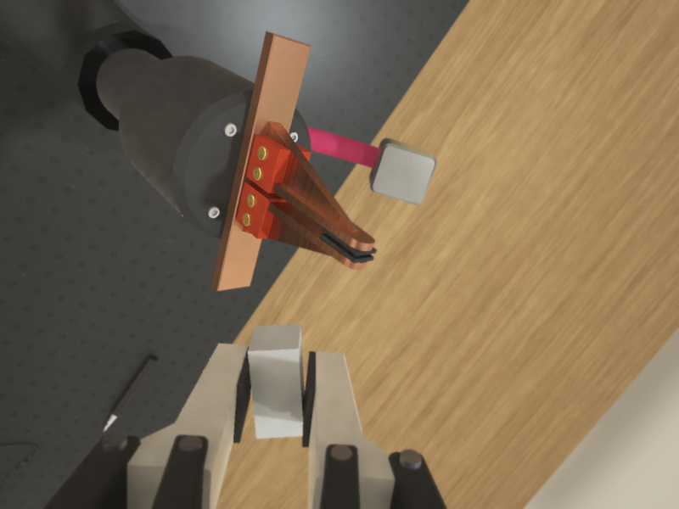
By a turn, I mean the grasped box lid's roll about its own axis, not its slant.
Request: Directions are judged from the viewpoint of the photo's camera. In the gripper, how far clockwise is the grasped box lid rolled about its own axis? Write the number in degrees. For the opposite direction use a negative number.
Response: -9
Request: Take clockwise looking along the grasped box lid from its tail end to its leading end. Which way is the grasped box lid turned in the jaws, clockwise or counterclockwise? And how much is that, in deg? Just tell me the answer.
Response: counterclockwise, 9 deg
